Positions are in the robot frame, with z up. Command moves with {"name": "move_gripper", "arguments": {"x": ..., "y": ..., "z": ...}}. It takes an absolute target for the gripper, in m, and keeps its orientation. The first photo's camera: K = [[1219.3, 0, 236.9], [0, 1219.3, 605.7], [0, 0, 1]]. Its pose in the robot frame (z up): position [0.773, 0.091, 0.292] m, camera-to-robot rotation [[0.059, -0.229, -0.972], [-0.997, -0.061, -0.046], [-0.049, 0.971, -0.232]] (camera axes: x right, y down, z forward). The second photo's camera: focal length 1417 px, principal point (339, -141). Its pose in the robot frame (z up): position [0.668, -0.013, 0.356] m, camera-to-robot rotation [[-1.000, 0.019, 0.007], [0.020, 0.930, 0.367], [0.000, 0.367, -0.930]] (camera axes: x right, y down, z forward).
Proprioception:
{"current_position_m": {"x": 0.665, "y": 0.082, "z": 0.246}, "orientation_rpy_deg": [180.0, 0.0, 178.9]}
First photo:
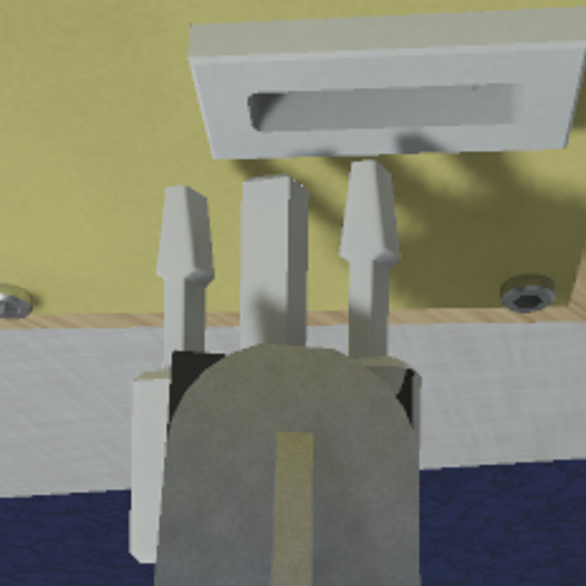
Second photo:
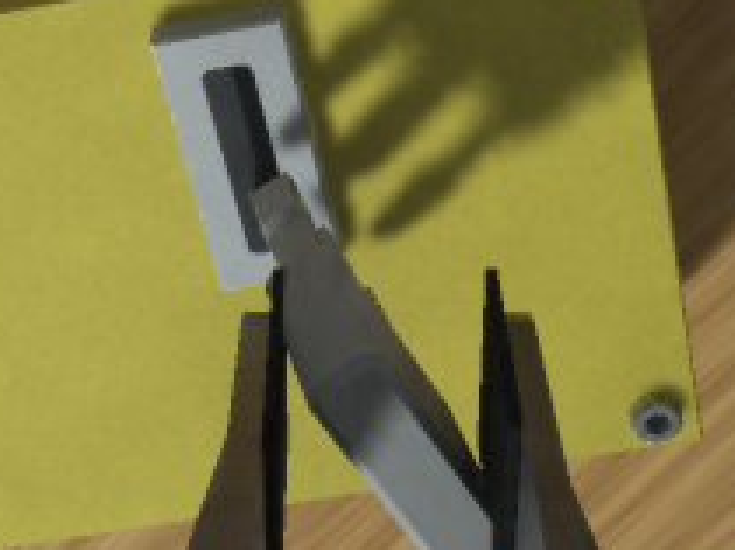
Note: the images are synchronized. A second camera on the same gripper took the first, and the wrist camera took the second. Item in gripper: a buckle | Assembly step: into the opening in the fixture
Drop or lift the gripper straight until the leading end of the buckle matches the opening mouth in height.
{"name": "move_gripper", "arguments": {"x": 0.665, "y": 0.082, "z": 0.242}}
